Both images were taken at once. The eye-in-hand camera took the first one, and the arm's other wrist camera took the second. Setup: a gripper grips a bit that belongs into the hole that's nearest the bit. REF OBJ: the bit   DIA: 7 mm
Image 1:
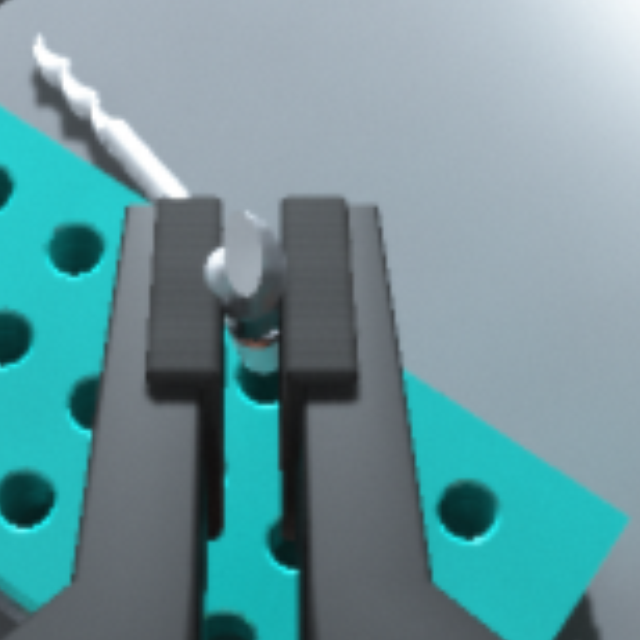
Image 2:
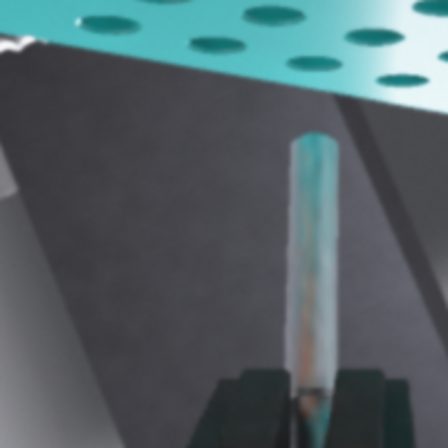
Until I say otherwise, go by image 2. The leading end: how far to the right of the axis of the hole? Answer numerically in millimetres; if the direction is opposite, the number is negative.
0.5
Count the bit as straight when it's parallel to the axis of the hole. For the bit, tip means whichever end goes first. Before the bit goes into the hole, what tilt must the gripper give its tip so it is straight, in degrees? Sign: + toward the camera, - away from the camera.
+13°
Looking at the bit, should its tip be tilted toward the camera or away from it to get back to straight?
toward
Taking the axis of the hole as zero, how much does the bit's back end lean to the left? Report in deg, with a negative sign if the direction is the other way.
-1
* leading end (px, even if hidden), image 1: (263, 347)
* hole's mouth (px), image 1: (266, 376)
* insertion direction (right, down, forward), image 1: [0.00, 0.34, 0.94]
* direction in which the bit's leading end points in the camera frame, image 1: [0.03, 0.11, 0.99]
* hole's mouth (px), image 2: (313, 64)
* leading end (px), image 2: (314, 141)
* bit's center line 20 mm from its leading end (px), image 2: (312, 272)
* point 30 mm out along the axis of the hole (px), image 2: (307, 265)
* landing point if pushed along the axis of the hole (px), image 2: (316, 64)
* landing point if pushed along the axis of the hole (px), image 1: (263, 374)
